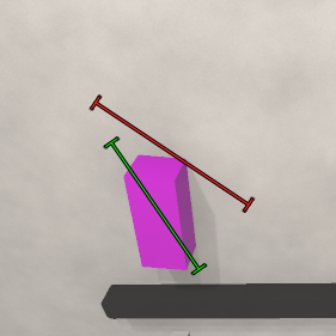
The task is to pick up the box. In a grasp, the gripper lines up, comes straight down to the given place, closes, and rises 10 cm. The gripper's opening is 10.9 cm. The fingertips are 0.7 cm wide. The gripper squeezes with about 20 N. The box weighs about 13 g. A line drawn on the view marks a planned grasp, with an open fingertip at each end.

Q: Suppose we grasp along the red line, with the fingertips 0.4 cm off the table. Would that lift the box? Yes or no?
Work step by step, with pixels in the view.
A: Open fingertips: (95, 102) and (248, 204)
Way in: clear.
The fingers overlap it by 2.0 cm from their tips.
They meet a corner or a slope.
That's too steep for friction to hold.
Answer: No
